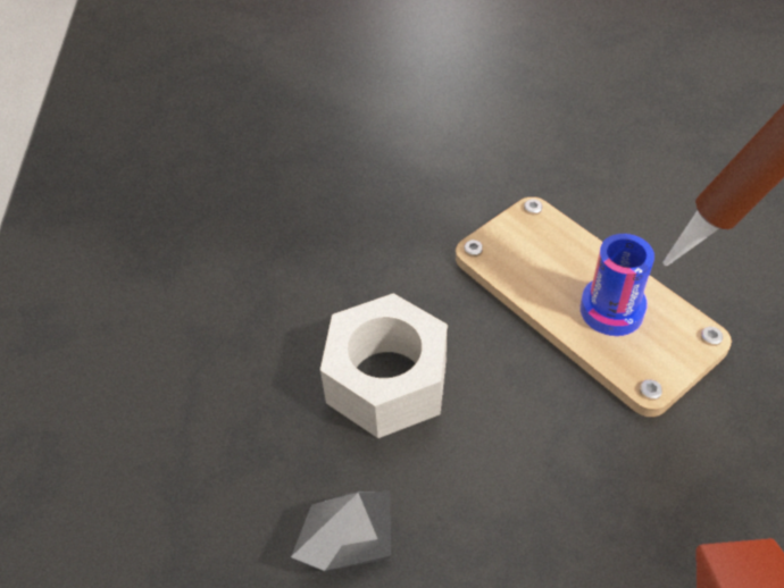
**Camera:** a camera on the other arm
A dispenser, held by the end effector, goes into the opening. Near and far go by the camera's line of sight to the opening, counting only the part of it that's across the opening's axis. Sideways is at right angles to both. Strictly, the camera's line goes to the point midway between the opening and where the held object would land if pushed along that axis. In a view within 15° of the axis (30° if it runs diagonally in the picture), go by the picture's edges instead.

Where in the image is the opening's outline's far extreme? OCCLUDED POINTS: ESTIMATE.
(630, 239)
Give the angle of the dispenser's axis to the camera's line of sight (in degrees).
57
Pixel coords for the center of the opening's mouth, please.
(626, 253)
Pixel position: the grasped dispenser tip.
(665, 263)
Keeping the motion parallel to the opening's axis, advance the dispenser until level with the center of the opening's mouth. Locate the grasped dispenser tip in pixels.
(662, 274)
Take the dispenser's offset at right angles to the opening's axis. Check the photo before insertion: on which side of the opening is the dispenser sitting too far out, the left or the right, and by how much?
The right, 10.2 mm
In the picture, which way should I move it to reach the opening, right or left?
left
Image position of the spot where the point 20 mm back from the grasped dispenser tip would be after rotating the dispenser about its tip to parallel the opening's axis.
(682, 210)
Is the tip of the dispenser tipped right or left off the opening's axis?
Left
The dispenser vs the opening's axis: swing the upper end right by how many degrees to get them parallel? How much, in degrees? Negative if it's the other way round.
-22
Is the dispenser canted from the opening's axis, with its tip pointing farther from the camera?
No
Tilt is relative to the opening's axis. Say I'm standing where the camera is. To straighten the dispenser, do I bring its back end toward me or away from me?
Toward
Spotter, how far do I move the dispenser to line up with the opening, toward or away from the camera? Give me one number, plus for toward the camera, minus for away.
-4.1 mm
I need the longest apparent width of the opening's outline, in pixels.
40
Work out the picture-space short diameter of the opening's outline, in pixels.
29
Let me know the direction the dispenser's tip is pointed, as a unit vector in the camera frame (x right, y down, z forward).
[-0.36, 0.62, 0.69]
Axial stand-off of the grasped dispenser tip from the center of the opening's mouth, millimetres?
4.4 mm
